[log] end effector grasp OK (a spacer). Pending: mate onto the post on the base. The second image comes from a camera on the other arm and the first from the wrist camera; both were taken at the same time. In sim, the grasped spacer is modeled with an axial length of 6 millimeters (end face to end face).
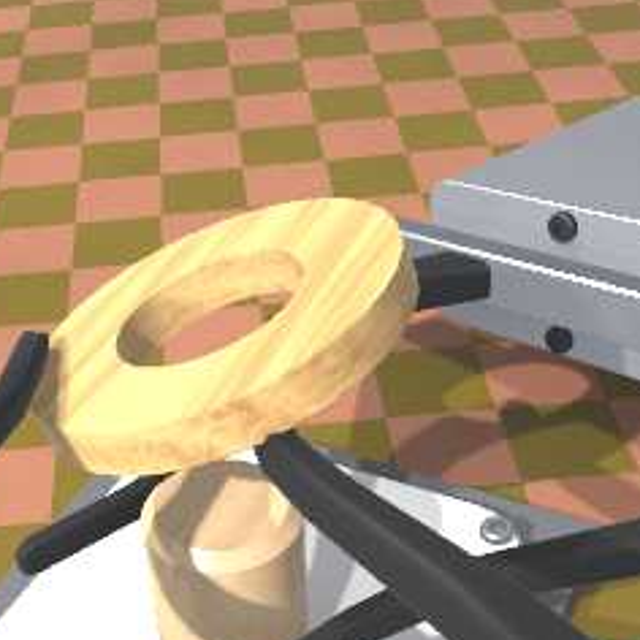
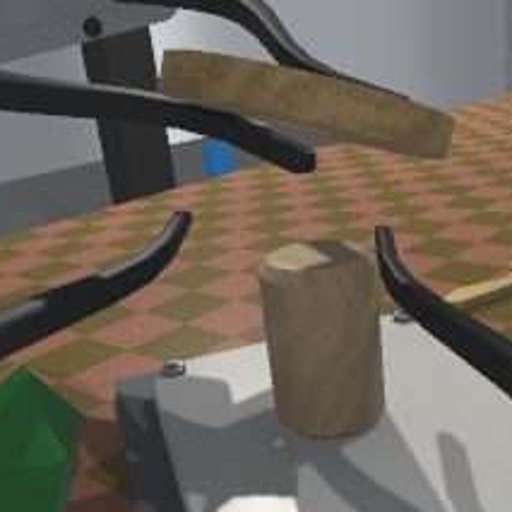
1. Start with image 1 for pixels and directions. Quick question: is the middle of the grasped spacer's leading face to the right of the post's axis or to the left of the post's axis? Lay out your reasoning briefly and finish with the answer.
Leading end at [228, 348], post at [221, 503]
Gap along the axis ≈ 21.3 mm
Pushed straight on, it lands at [239, 488]
Its miss has a component of 20.0 px to the right
Scale that way ≈ 8.08 px/mm
Offset = 20.0 / 8.08 = 2.5 mm
So: right

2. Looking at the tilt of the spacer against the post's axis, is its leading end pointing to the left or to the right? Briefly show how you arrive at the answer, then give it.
Leading end at [228, 348]
10 mm back along its center line: [192, 273]
If it were straight, that would be at [222, 272]
The difference has a component of 30.0 px to the left
At about 9.31 px/mm, that's 30.0 / 9.31 = 3.2 mm
Its rear end leans asin(3.2 / 10) = 19° that way, so its leading end points to the right
So: right

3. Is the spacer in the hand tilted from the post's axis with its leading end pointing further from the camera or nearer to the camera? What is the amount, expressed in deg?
8 degrees nearer

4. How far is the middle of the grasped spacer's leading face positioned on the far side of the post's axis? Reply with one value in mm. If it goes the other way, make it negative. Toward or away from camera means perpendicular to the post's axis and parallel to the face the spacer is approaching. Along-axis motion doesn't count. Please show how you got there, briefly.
Image 1: leading end at [228, 348], post at [221, 503]
Image 2: leading end at [303, 128], post at [315, 254]
Let g be the gap along the axis, d the offset away from image 1's camera, and s the offset to the right in image 1
s ≈ 2.5 mm
In image 1 it looks 17.2 mm out along the axis: 0.73 g + 0.68 d - 0.01 s = 17.2
In image 2 it looks 19.4 mm out along the axis: 0.96 g - 0.19 d - 0.22 s = 19.4
Solving: g = 21.3 mm, d = 2.5 mm
So: 2.5
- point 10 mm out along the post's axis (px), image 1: [215, 441]
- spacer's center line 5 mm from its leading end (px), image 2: [310, 95]
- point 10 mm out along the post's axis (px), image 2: [309, 195]
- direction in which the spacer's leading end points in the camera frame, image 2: [-0.22, 0.96, 0.20]
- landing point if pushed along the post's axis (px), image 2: [316, 260]

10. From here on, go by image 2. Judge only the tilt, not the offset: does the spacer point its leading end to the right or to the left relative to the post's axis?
left

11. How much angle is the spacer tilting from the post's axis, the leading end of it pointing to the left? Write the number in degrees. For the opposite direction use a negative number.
18
